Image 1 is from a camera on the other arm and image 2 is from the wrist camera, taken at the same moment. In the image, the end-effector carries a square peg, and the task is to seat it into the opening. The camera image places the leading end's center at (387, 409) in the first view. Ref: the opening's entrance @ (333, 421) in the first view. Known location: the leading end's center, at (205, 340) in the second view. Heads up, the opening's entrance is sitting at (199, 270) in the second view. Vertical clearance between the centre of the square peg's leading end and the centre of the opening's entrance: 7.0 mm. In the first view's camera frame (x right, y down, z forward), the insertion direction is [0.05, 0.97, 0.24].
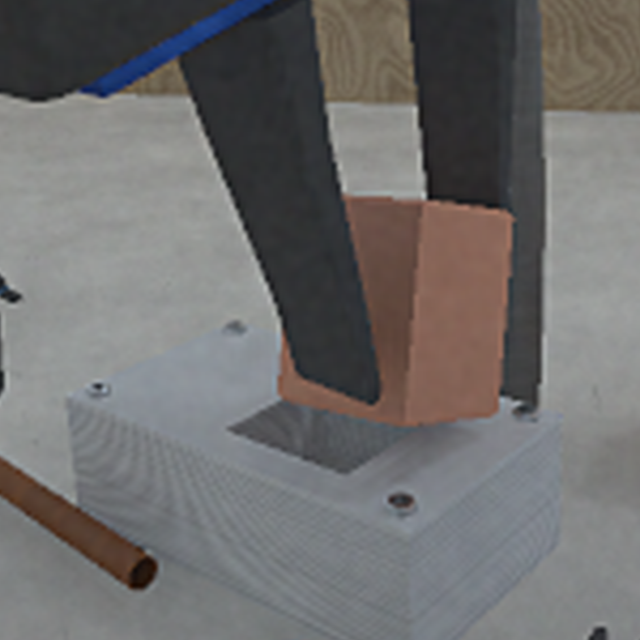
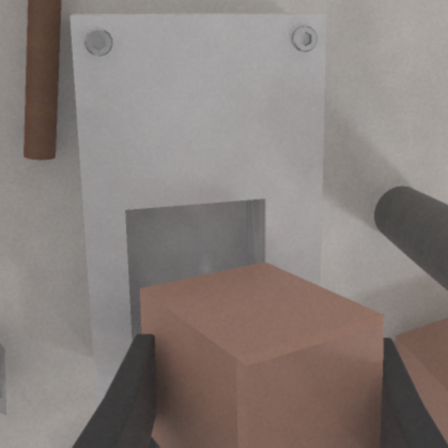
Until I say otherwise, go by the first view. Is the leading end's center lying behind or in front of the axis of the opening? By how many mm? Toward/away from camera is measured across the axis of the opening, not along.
In front, 9.1 mm
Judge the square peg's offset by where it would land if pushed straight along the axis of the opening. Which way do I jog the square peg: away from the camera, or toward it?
away
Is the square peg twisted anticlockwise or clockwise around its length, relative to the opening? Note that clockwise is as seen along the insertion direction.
Clockwise
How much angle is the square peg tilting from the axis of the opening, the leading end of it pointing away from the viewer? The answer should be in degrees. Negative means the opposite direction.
-17
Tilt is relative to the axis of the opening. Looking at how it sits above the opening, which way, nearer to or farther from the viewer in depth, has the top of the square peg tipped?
Away from the viewer
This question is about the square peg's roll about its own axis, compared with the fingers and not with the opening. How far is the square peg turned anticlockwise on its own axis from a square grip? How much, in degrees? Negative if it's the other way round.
2
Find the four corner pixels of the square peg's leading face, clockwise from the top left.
(284, 400), (375, 394), (489, 417), (402, 427)
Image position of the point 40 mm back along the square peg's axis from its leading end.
(403, 216)
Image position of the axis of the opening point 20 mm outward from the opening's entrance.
(329, 335)
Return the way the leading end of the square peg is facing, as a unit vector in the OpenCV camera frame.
[-0.09, 0.99, -0.06]
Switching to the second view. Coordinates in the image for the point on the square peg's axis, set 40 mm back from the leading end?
(309, 416)
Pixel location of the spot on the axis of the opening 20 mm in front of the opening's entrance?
(215, 307)
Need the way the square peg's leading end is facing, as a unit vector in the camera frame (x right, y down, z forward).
[-0.54, -0.10, 0.84]
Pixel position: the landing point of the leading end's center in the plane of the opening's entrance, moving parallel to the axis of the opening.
(200, 326)
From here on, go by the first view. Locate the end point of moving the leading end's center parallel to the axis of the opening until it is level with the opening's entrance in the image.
(388, 439)
